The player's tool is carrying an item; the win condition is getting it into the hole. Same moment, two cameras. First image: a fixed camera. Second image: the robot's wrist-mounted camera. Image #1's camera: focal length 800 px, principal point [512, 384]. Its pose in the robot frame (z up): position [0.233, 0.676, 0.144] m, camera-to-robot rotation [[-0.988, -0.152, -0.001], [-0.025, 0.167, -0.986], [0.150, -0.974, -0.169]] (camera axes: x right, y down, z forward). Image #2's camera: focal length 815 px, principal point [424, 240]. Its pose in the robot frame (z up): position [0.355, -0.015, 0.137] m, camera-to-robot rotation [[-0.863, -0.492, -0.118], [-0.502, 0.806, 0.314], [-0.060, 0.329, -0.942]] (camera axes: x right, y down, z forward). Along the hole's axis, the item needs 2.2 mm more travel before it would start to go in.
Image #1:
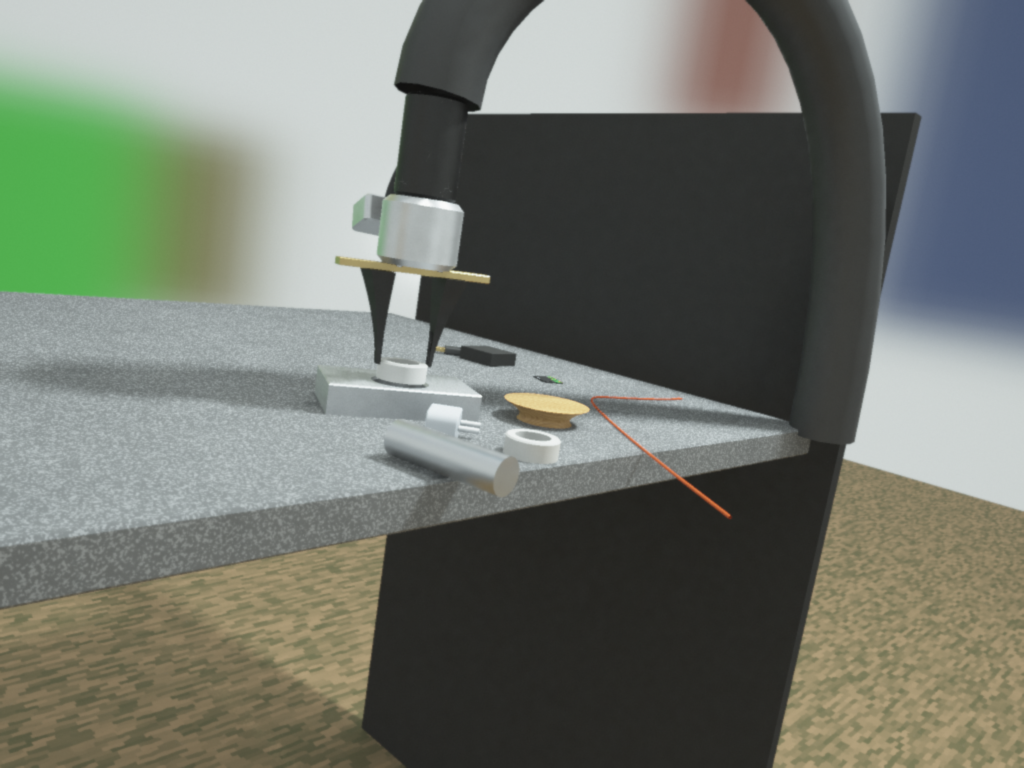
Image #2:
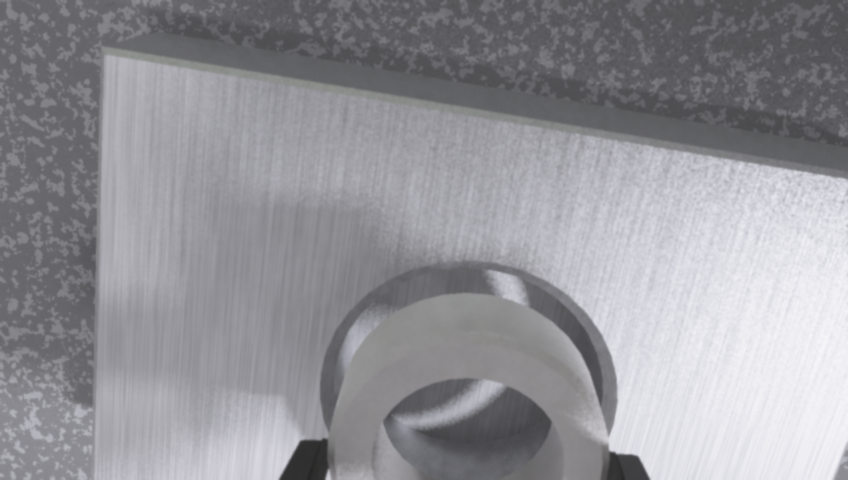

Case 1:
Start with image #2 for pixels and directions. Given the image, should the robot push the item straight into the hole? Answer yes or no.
Yes. It's lined up and straight, so guide it straight in.
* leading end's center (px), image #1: [400, 379]
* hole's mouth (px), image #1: [400, 381]
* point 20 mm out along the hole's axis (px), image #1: [403, 357]
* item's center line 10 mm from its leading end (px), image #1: [402, 367]
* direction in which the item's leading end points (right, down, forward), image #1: [-0.16, 0.98, 0.15]
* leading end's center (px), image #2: [466, 410]
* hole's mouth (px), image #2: [467, 399]
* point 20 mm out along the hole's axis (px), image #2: [465, 475]
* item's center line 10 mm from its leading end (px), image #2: [467, 446]
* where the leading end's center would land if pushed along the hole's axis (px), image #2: [466, 403]
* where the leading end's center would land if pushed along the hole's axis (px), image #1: [400, 381]

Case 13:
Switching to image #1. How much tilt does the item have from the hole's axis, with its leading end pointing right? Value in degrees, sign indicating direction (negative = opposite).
-0.5
